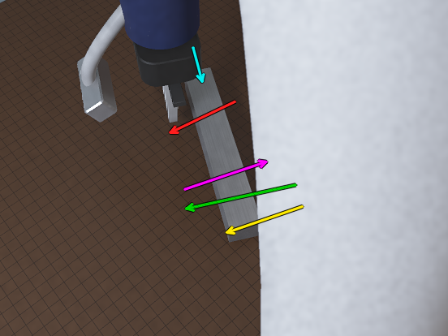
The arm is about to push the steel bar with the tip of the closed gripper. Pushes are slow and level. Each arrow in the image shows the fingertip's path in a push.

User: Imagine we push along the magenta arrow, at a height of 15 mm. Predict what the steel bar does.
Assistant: It slides, and turns counterclockwise by about 35° (seen from above).
